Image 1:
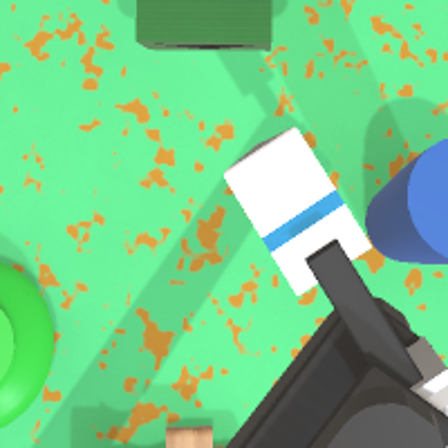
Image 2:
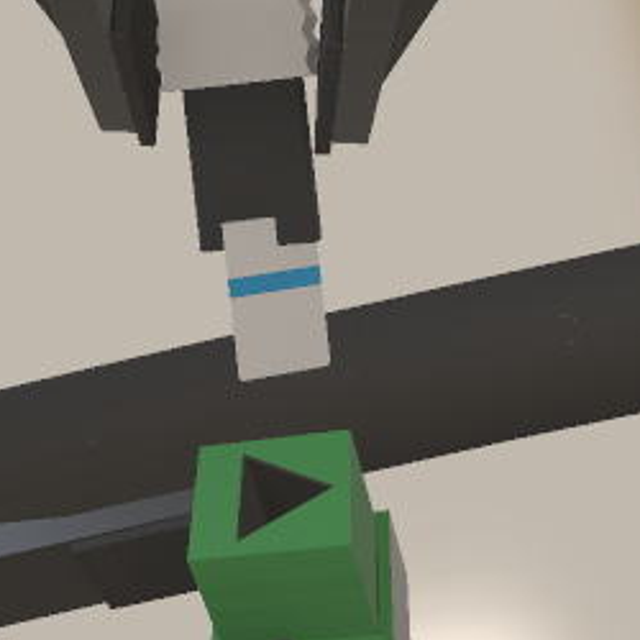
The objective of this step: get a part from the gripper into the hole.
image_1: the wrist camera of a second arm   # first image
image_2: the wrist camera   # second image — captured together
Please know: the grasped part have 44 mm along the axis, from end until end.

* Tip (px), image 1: [258, 147]
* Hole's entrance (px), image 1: [206, 46]
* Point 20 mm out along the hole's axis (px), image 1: [204, 222]
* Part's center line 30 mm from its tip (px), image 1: [398, 373]
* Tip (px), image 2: [275, 369]
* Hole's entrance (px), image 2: [271, 493]
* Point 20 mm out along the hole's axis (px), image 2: [224, 357]
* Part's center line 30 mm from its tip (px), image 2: [243, 85]
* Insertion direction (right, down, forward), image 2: [0.25, 0.83, 0.50]
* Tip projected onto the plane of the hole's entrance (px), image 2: [299, 445]
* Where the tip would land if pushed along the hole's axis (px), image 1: [258, 48]
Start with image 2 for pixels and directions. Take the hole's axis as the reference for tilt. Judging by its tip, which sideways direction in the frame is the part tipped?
Left
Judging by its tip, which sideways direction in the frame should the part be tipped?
Right
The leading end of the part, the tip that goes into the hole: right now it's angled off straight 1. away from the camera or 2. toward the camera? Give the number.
2
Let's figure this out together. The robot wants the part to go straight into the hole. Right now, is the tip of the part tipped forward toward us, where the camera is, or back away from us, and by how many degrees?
Forward toward us, 31 degrees.
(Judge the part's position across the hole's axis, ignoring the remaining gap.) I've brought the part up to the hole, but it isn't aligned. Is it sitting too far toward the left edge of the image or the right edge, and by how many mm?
The right edge, 4.5 mm
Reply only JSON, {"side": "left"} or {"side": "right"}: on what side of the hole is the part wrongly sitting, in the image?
{"side": "right"}
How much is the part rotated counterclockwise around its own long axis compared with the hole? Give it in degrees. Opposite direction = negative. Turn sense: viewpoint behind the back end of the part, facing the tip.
-1
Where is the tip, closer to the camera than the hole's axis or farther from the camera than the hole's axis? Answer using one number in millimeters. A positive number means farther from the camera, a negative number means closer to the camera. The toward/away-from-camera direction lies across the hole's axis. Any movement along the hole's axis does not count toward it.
5.1
